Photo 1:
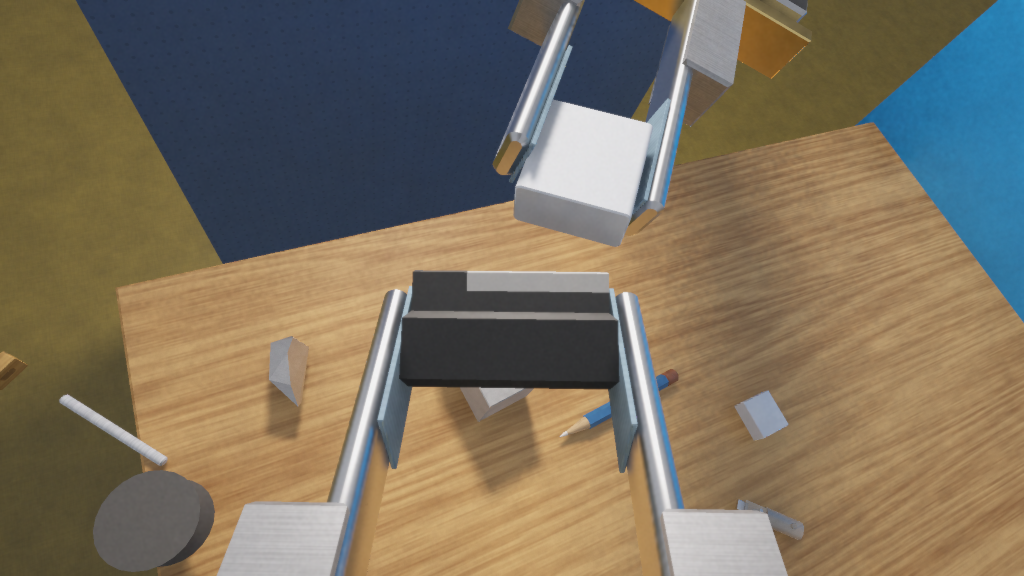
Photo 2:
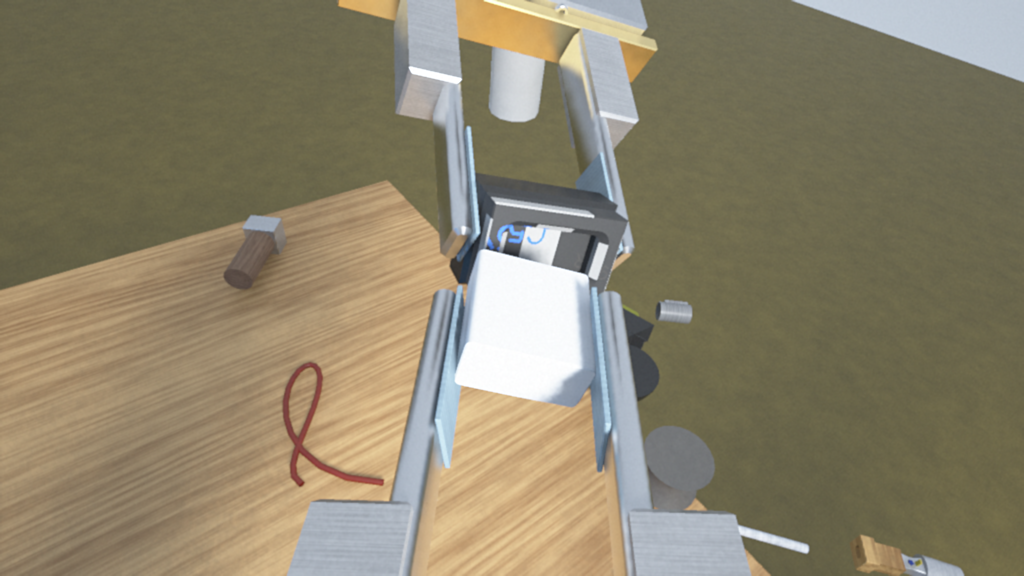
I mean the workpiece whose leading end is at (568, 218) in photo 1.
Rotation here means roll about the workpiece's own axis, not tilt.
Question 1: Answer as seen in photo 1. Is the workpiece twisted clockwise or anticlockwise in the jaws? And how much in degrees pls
17° anticlockwise
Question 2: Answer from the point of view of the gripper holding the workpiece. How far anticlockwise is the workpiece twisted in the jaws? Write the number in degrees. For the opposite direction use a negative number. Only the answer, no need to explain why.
-17
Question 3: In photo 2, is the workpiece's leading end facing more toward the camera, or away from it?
Away
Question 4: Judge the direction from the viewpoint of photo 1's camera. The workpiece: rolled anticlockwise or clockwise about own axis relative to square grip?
Anticlockwise
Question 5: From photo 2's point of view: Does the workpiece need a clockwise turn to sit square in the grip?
No
